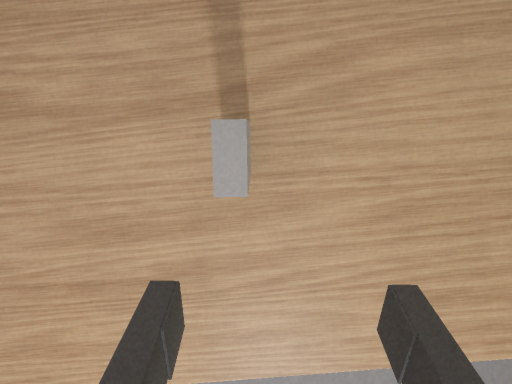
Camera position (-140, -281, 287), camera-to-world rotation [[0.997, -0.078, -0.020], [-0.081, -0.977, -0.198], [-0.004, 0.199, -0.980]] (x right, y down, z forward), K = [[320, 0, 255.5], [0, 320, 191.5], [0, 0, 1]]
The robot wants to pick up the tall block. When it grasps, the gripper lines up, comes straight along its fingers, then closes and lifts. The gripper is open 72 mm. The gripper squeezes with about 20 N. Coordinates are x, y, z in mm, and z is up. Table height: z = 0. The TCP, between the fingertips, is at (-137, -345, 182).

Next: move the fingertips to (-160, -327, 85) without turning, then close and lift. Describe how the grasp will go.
It's held firmly, and lifts cleanly.

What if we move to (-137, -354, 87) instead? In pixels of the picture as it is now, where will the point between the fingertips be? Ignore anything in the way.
(272, 238)

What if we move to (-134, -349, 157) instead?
(283, 283)
